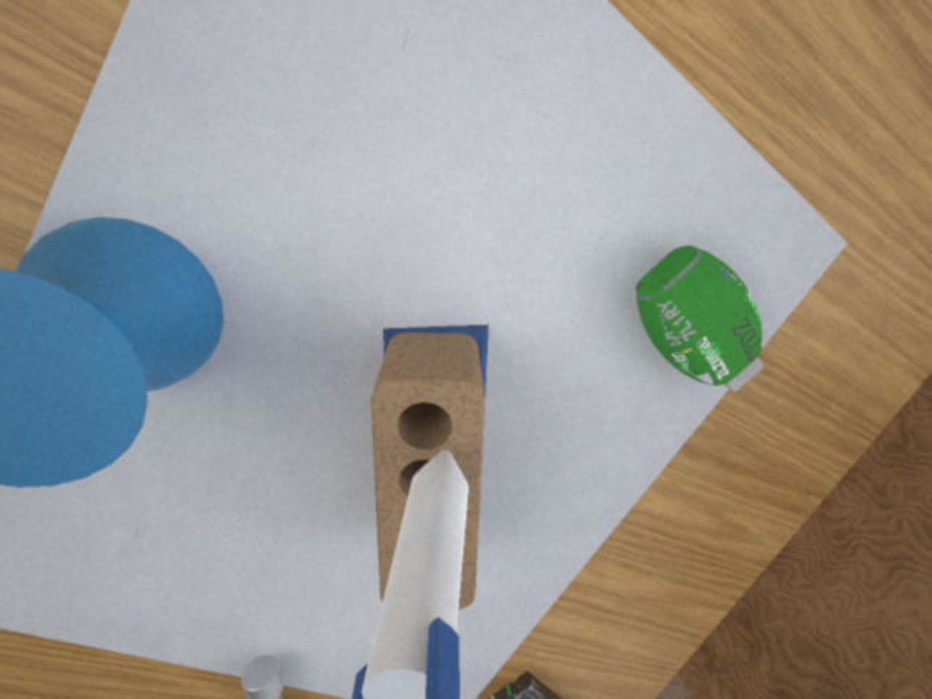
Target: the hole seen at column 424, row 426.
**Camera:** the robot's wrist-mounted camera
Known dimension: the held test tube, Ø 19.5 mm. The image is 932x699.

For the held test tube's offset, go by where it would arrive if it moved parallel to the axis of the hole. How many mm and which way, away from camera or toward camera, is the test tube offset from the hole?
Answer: 11.8 mm away from the camera.

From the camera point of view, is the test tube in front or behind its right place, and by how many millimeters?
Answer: Behind, 11.8 mm

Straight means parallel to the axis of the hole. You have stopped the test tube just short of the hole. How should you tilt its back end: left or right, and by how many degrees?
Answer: Right, 4.8°

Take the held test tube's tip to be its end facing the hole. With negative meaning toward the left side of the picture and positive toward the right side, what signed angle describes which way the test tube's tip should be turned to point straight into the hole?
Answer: -4.8°

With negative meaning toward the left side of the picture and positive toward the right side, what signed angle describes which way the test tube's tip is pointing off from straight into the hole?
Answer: +4.8°

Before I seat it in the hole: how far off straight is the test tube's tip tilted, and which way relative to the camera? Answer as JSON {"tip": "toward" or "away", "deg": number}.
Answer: {"tip": "toward", "deg": 4.4}

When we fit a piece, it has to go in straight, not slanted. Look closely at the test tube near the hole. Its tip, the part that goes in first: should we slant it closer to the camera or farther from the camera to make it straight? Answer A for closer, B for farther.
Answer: B

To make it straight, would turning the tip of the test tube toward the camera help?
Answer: No

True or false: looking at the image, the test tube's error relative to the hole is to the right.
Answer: True

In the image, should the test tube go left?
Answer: Yes

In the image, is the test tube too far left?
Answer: No
